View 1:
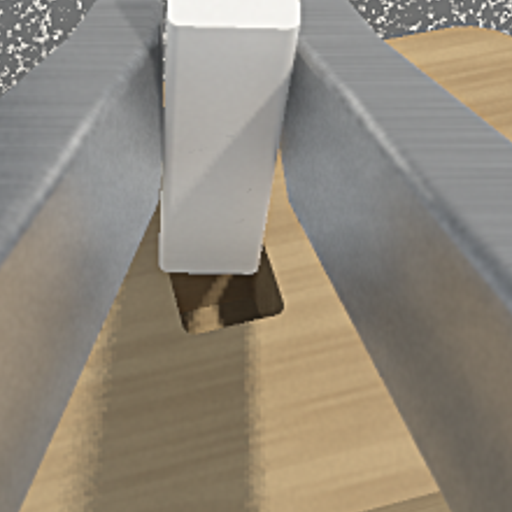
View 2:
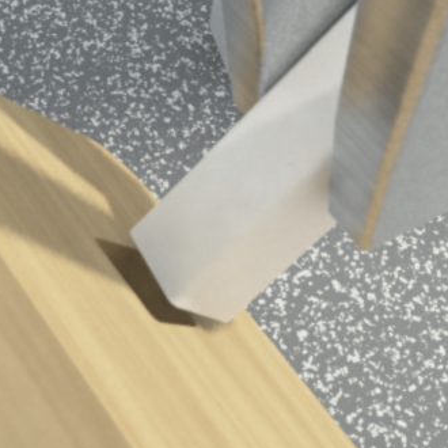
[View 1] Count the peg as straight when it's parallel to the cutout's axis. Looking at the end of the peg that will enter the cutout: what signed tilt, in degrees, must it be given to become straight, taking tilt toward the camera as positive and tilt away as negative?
5°

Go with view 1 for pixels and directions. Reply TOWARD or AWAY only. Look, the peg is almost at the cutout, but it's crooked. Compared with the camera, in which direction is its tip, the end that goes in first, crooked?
AWAY

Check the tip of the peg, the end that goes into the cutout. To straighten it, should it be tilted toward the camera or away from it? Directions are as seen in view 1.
Toward the camera

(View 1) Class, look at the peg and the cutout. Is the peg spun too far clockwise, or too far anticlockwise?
clockwise

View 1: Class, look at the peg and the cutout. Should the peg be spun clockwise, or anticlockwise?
anticlockwise

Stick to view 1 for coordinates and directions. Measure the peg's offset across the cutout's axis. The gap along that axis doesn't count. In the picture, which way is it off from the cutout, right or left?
left

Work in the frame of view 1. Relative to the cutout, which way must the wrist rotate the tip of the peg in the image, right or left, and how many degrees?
Right, 3 degrees

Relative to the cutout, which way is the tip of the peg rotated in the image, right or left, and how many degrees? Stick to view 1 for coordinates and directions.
Left, 3 degrees

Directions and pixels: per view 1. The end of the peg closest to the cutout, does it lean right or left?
It leans left.

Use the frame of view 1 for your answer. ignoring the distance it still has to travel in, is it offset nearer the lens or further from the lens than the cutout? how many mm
further from the lens, 6.9 mm

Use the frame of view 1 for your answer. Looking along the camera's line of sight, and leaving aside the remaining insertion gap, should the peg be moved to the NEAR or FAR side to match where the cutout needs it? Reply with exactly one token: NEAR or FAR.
NEAR

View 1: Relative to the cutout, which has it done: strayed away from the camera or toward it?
away
